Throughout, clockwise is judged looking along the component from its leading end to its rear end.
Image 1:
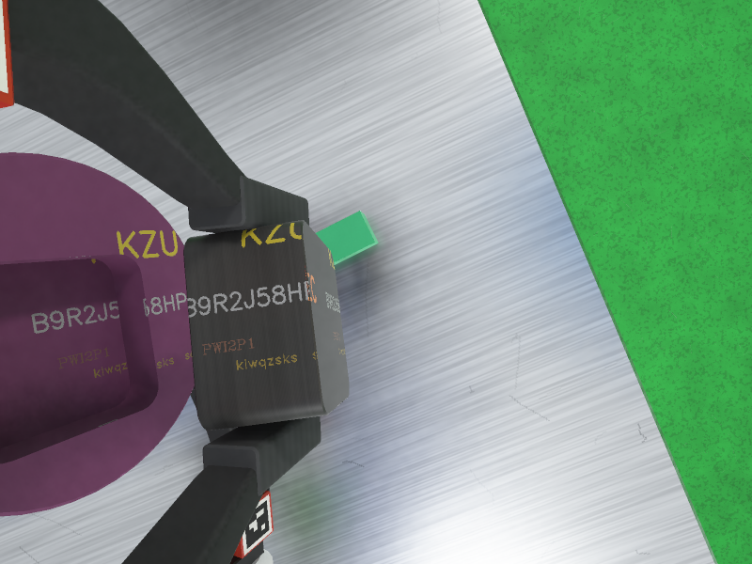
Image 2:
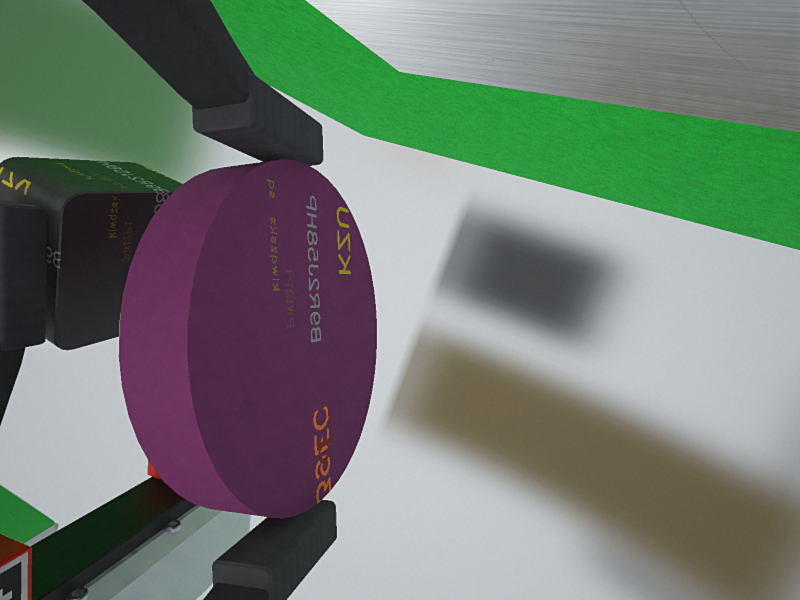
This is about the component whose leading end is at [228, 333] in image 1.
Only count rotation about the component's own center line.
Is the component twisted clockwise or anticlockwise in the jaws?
Anticlockwise
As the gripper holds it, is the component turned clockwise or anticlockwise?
Anticlockwise
